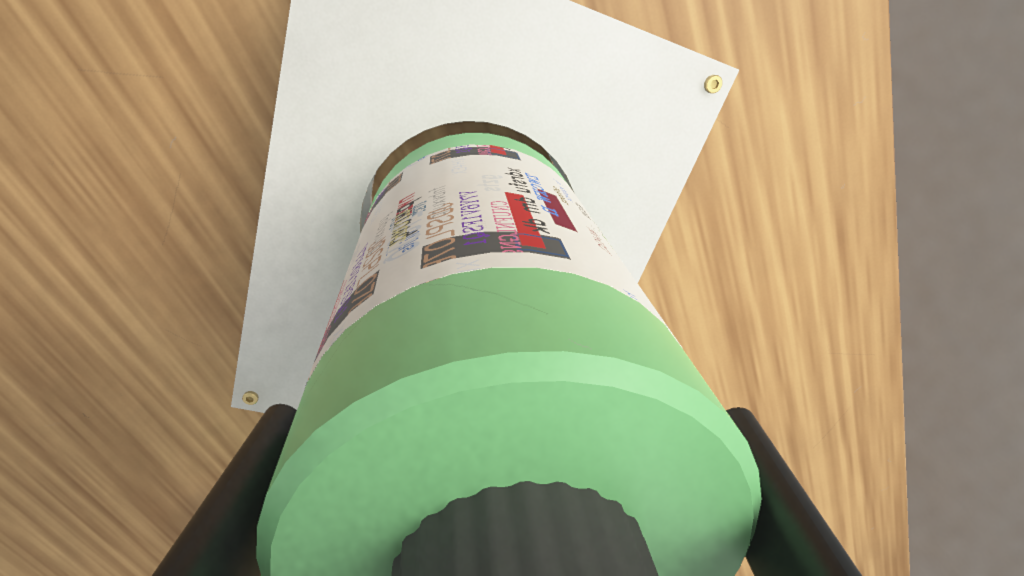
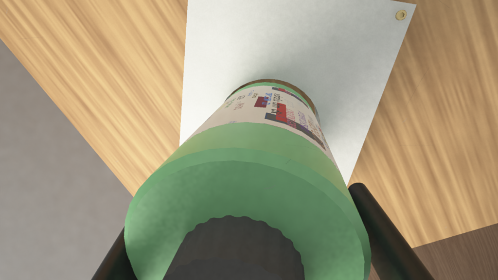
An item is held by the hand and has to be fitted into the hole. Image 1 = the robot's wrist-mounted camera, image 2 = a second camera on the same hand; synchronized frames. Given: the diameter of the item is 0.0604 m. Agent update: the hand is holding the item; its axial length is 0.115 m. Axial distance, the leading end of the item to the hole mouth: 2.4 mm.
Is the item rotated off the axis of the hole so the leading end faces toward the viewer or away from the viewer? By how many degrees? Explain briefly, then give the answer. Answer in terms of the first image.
If it were straight, the item would be seen about 20° from end-on
It's seen about 23° from end-on
Its back end leans 23 - 20 = 3° away from the viewer, so its leading end points toward the viewer
Answer: Toward, 3°
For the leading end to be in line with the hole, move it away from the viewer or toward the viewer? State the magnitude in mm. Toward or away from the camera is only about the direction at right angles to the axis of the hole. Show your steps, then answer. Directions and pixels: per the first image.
The first image: leading end at [475, 238], hole at [472, 234]
The second image: leading end at [265, 132], hole at [267, 131]
Let g be the gap along the axis, d the offset away from the first image's camera, and s the offset to the right in the first image
s ≈ 0.8 mm
In the first image it looks 1.3 mm out along the axis: 0.34 g + 0.94 d - 0.01 s = 1.3
In the second image it looks 0.7 mm out along the axis: 0.35 g - 0.86 d + 0.36 s = 0.7
Solving: g = 2.4 mm, d = 0.5 mm
Answer: Toward, 0.5 mm
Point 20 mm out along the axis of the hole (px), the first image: [475, 261]
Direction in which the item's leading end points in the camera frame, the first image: [-0.10, -0.48, 0.87]
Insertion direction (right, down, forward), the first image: [-0.11, -0.44, 0.89]
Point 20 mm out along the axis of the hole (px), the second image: [265, 144]
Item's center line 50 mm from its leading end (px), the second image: [258, 168]
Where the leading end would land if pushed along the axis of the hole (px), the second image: [265, 130]
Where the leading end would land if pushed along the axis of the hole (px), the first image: [474, 235]
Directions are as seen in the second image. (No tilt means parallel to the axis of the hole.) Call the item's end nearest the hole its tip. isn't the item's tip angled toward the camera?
no
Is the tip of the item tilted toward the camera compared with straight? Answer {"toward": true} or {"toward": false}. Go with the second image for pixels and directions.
{"toward": false}
